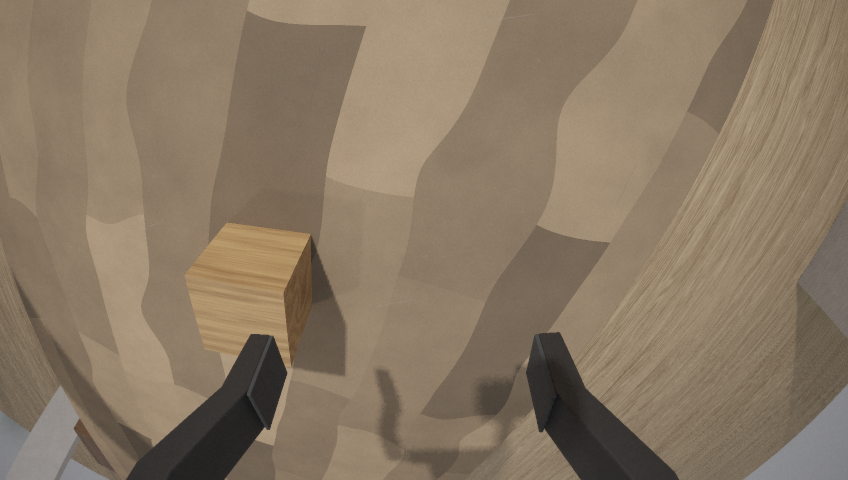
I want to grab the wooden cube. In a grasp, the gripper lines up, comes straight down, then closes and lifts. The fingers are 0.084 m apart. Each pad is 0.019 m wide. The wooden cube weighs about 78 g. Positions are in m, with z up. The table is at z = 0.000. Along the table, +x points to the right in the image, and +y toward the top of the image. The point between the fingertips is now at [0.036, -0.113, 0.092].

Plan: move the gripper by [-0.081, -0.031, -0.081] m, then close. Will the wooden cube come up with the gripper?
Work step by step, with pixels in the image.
Open fingertips: [207, 280] and [340, 281]
Their height above the table: 0.011 m
Way in: clear.
The fingers overlap it by 0.040 m from their tips.
Width at the pads: 0.053 m
Once gripped, the pads press on it about 10° from head-on.
Weight: about 78 g
Center of mass: [255, 292], 0.004 m horizontally from the middle of where it's gripped
The pads can hold that.
Answer: Yes.

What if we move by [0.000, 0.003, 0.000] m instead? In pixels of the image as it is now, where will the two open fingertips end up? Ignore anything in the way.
[279, 349] and [531, 348]

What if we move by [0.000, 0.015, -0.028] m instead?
[293, 272] and [521, 269]

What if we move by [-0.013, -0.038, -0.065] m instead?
[308, 312] and [468, 311]

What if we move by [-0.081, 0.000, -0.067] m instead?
[180, 248] and [326, 246]
